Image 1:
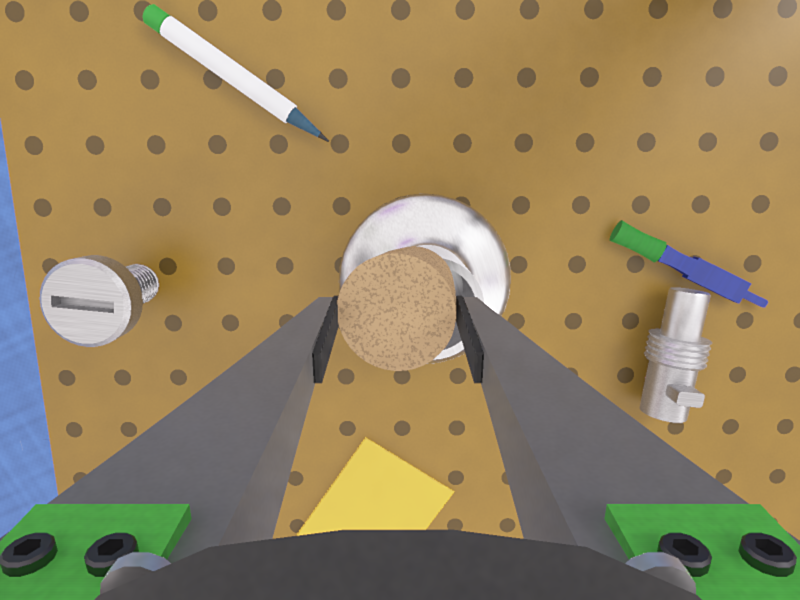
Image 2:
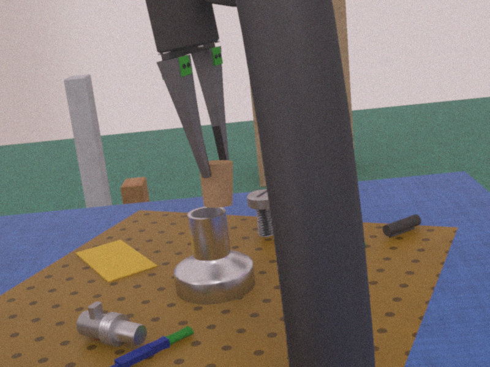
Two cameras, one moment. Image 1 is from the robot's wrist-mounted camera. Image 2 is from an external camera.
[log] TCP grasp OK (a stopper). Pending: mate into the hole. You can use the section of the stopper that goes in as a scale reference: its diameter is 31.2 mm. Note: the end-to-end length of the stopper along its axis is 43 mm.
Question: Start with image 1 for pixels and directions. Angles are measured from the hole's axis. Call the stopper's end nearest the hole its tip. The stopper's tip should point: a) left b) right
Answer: a
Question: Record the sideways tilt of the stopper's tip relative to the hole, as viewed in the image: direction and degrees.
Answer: Right, 8°
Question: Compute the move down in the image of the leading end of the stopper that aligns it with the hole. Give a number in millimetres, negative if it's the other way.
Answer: 9.7
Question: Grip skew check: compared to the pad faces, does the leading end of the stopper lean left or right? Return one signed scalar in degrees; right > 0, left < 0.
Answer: 8
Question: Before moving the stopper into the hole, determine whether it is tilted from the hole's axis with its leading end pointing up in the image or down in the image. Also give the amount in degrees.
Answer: 0°
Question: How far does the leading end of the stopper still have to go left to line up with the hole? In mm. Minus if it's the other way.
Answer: -7.1
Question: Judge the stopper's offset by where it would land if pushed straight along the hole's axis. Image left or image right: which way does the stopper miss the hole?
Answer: Image left
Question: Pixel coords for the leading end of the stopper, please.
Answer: [413, 286]
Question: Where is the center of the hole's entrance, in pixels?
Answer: [432, 309]
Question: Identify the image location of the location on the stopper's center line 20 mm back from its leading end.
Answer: [406, 297]
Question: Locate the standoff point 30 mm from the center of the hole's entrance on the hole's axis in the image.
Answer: [438, 330]
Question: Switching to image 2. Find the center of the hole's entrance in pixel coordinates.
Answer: [206, 212]
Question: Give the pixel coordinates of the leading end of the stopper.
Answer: [218, 204]
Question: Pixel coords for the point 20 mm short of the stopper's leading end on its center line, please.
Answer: [217, 185]
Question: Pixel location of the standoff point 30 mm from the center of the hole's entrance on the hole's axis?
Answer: [203, 183]
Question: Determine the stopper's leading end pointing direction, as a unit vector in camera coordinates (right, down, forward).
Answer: [0.04, 0.99, 0.15]
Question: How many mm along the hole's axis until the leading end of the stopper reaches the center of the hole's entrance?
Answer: 6.0 mm
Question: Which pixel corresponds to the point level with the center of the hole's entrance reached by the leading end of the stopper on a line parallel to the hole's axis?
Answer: [218, 210]
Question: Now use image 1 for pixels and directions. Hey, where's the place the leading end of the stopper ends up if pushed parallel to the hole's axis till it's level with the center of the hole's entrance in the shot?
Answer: [413, 283]
